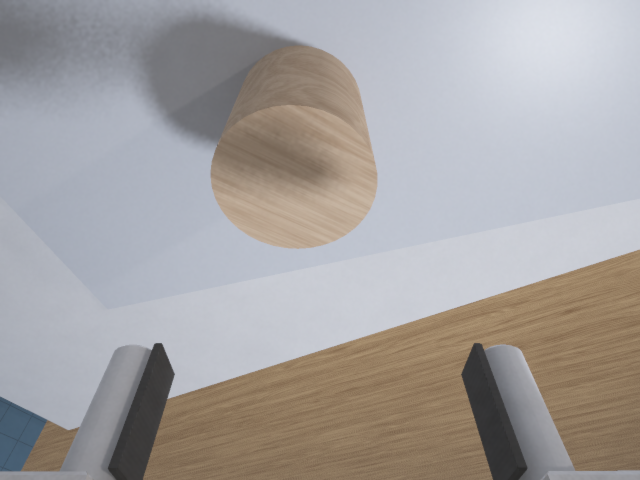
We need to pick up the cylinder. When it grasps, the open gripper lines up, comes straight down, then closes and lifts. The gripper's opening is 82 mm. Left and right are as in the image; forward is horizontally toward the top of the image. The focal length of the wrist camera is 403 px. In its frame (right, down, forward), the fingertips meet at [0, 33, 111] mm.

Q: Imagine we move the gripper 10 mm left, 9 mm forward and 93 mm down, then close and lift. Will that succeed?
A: Yes.

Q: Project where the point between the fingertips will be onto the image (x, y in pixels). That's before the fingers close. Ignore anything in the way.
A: [295, 162]
